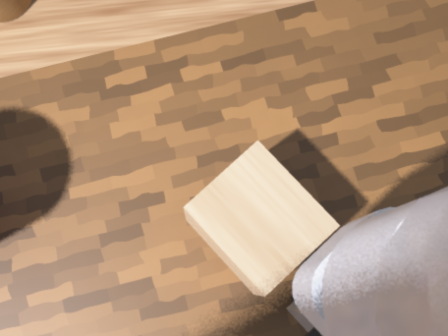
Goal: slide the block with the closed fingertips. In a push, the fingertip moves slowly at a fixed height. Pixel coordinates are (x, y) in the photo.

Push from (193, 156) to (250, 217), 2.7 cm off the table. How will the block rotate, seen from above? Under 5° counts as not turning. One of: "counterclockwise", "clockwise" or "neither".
neither
